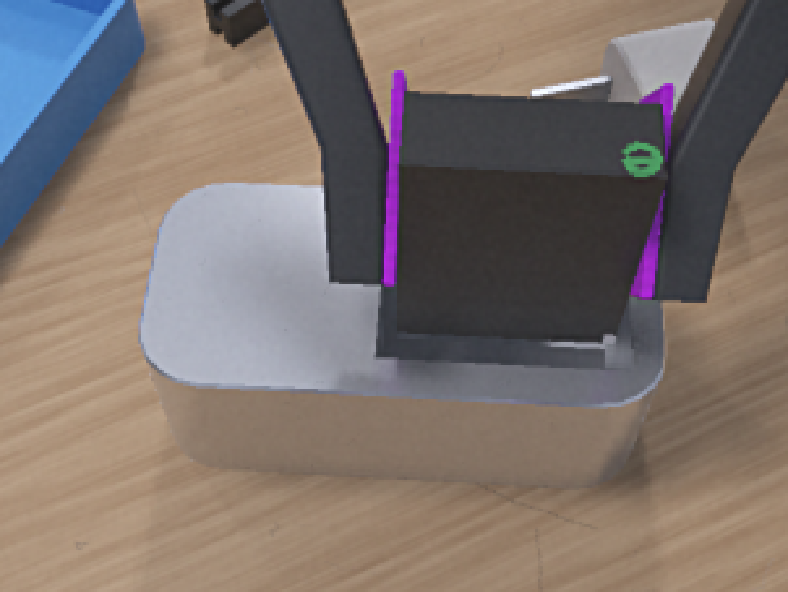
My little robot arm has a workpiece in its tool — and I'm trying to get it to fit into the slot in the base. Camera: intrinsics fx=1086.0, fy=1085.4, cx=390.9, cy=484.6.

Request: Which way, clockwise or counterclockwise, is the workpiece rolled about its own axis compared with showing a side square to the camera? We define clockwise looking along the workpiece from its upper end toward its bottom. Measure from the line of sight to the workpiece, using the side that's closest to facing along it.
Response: Counterclockwise
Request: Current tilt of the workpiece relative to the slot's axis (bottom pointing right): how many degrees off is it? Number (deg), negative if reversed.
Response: 0
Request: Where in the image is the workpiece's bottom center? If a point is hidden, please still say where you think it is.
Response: (504, 306)
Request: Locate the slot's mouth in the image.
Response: (504, 314)
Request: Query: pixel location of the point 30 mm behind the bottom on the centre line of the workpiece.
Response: (525, 181)
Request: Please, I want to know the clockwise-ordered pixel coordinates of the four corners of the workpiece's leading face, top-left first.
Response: (403, 271), (607, 282), (609, 343), (399, 332)
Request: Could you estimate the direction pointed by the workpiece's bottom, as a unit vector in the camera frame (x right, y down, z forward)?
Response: [0.00, 0.46, 0.89]
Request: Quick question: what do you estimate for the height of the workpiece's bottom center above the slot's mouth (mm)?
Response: 1.4 mm
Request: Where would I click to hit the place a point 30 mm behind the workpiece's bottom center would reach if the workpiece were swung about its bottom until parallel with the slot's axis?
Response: (524, 180)
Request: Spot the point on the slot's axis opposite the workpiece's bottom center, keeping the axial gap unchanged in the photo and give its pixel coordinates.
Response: (505, 309)
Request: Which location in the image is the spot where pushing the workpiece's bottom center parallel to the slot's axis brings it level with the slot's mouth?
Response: (504, 312)
